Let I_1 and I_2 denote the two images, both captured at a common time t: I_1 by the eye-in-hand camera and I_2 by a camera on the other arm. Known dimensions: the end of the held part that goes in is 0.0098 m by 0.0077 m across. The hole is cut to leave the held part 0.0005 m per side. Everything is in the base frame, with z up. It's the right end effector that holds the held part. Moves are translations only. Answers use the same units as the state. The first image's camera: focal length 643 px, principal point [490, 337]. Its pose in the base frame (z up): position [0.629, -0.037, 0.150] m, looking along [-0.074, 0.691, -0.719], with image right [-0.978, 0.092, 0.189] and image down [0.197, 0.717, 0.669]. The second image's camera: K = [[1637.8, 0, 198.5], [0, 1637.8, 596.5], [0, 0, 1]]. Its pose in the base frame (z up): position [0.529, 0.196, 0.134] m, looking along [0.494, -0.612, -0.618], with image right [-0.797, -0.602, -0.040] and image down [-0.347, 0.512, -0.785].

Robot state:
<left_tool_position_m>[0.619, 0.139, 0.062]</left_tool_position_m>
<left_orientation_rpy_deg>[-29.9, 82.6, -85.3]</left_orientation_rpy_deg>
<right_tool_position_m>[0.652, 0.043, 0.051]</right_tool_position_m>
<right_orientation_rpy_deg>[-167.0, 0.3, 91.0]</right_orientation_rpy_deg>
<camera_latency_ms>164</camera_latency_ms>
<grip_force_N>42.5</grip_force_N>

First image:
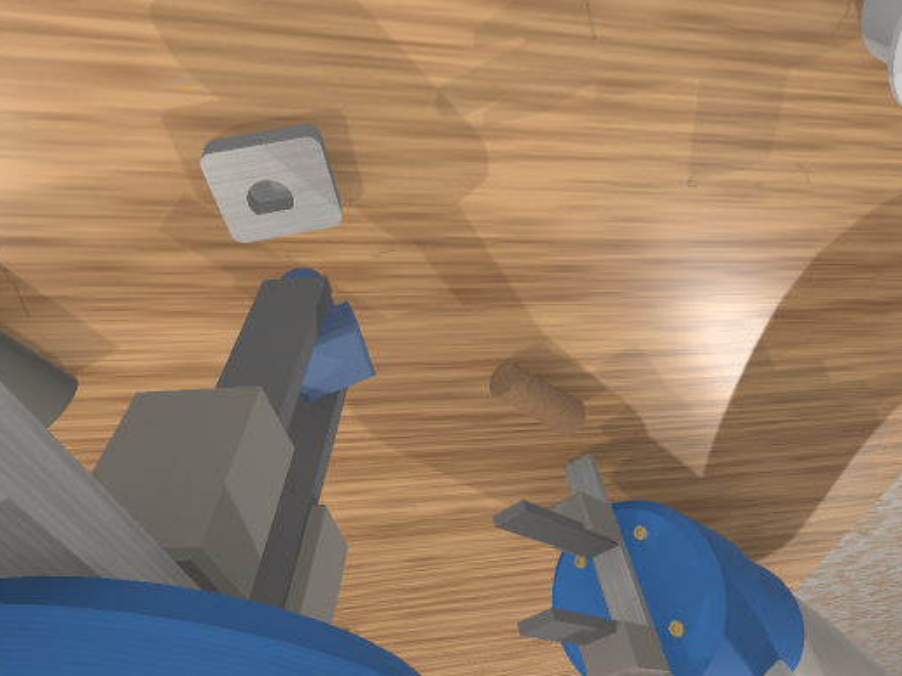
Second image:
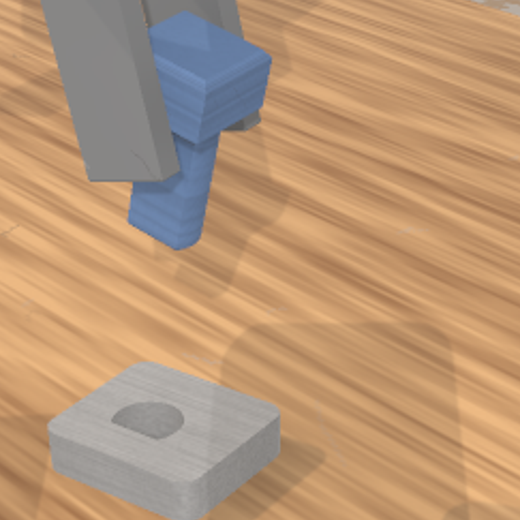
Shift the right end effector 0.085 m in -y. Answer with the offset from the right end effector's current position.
[0.000, -0.085, 0.000]
